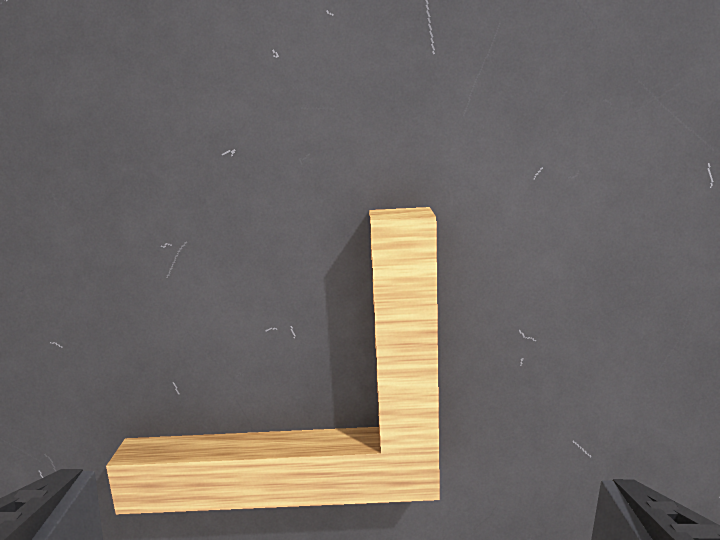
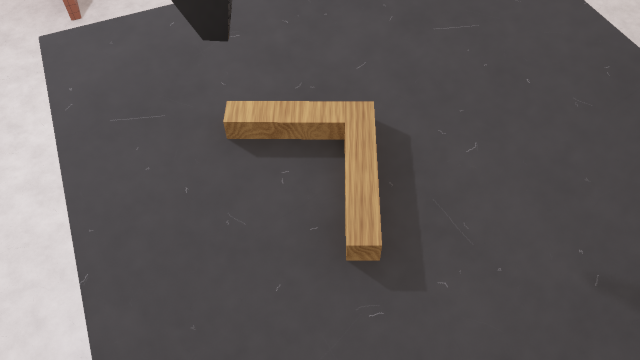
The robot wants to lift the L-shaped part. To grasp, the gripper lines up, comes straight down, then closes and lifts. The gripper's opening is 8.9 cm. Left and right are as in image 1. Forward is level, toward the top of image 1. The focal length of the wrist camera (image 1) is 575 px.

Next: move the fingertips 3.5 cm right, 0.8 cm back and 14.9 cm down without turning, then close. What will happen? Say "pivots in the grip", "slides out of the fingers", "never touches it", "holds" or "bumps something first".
holds

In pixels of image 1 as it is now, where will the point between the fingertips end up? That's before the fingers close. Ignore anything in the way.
[435, 291]

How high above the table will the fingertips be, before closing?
0.7 cm
